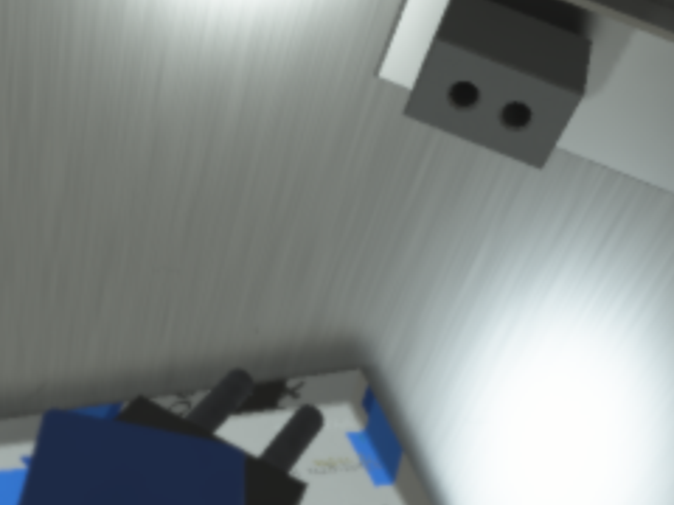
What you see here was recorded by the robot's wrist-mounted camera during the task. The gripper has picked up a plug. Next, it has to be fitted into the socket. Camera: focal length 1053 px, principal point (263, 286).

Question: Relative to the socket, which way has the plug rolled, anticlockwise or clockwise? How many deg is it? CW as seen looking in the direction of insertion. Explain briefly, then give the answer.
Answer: Across its leading end, its midline runs from (227, 375) to (323, 425)
Matched to the socket, that would run from (228, 372) to (321, 427)
So it's rolled about 4° anticlockwise
Answer: anticlockwise, 4°

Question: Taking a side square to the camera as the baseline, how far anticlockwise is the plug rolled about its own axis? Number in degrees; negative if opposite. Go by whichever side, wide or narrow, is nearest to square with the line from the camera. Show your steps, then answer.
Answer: Across its leading end, its midline runs from (227, 375) to (323, 425)
Square to the camera, that would run from (233, 364) to (316, 436)
So it's rolled about 17° anticlockwise
Answer: 17

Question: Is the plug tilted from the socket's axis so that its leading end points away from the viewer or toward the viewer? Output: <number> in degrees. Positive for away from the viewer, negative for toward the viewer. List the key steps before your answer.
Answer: Leading end at (274, 400)
10 mm back along its center line: (230, 451)
If it were straight, that would be at (244, 475)
The difference has a component of 14.8 px toward the viewer
At about 6.59 px/mm, that's 14.8 / 6.59 = 2.2 mm
Its rear end leans asin(2.2 / 10) = 13° that way, so its leading end points away from the viewer
Answer: 13
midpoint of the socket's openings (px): (490, 105)
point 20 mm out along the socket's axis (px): (469, 184)
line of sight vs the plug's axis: 38°
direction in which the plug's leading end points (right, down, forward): [0.41, -0.38, 0.83]
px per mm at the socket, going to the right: 7.1
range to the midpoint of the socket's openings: 15.6 cm
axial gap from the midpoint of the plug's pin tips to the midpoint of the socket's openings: 64.7 mm
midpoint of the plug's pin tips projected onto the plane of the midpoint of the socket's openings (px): (400, 84)
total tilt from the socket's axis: 17°
